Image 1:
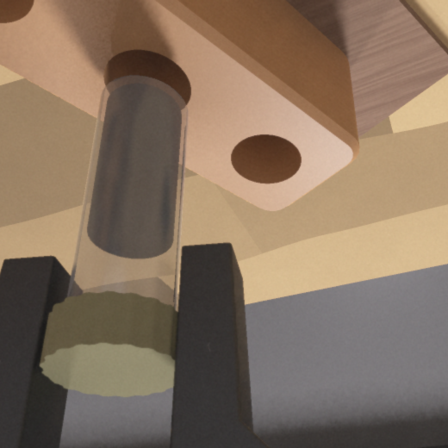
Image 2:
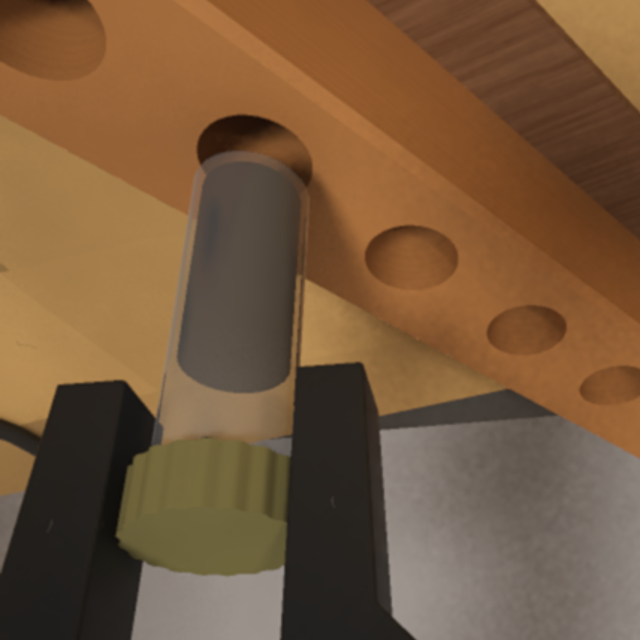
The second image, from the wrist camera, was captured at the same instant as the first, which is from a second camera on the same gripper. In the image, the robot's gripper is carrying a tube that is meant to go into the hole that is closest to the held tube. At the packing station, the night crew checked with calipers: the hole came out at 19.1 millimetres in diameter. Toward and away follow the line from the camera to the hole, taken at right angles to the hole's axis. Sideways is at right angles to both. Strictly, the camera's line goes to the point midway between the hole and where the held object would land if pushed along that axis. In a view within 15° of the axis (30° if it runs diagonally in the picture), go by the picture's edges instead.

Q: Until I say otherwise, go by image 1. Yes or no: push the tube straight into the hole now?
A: Yes. It's lined up and straight, so push it straight in.
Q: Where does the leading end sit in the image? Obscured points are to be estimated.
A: [145, 106]
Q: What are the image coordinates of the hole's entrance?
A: [148, 85]
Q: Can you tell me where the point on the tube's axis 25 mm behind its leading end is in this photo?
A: [135, 193]
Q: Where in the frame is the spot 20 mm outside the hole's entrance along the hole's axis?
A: [141, 150]
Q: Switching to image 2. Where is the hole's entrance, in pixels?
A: [255, 161]
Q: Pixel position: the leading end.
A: [253, 191]
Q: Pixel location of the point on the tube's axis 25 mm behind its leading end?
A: [240, 307]
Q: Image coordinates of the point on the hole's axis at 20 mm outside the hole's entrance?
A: [246, 247]
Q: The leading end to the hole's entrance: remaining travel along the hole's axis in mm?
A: 7.1 mm
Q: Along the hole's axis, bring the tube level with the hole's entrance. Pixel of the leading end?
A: [256, 162]
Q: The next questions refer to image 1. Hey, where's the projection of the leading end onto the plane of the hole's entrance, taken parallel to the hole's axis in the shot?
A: [148, 84]
